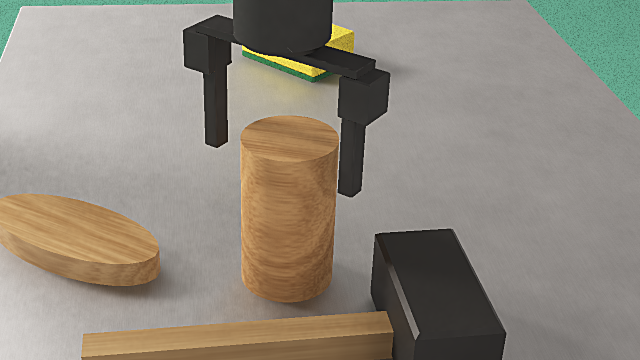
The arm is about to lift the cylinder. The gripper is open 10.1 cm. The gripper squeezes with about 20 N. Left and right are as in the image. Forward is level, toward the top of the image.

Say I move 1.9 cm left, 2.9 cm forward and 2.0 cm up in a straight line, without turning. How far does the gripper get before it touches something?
About 1.3 cm
